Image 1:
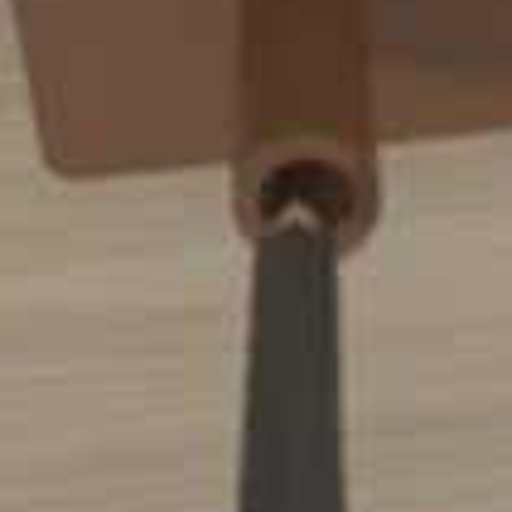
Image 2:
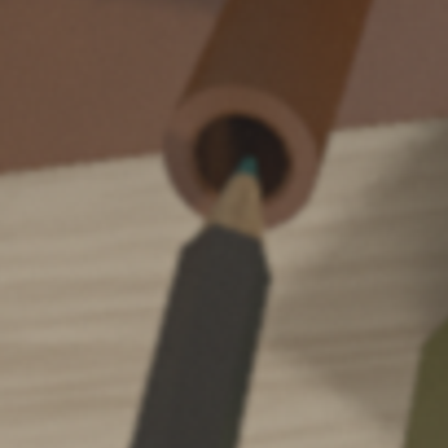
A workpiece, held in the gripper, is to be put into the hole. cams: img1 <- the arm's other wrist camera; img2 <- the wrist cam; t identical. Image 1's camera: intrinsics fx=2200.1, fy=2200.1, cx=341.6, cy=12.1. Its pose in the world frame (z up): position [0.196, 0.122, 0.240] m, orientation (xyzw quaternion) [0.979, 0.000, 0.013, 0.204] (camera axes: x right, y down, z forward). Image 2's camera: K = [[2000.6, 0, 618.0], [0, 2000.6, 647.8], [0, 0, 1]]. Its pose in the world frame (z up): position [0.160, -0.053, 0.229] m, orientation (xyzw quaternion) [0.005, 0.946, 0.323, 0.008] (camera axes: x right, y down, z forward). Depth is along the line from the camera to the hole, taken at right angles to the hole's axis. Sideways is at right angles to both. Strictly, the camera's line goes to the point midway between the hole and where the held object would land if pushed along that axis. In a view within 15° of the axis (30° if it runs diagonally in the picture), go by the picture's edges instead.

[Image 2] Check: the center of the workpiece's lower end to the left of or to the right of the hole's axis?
Right
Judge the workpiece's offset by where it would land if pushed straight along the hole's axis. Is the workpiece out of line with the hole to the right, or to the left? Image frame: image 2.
right
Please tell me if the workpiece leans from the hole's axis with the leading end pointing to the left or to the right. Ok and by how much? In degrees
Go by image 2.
4.4° left
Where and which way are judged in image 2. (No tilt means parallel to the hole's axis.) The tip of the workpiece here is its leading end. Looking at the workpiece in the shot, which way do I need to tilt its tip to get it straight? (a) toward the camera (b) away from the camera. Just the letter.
b
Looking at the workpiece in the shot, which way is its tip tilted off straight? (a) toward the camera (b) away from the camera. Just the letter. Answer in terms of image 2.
a
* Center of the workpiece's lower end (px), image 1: [297, 203]
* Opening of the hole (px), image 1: [306, 202]
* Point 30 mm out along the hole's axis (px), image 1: [310, 378]
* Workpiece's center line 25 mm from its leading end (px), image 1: [296, 305]
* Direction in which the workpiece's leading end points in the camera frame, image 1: [-0.02, -0.25, 0.97]
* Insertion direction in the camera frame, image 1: [-0.02, -0.40, 0.92]
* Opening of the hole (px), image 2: [240, 161]
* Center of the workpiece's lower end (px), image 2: [249, 162]
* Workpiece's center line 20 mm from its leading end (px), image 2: [219, 294]
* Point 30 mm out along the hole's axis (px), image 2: [179, 319]
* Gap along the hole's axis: 0.2 mm
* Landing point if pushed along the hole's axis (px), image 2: [249, 161]
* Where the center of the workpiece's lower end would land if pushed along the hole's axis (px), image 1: [297, 202]
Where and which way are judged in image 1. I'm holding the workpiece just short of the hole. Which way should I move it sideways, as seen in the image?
Right.
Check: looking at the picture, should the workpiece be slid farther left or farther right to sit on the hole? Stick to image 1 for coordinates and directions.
Farther right
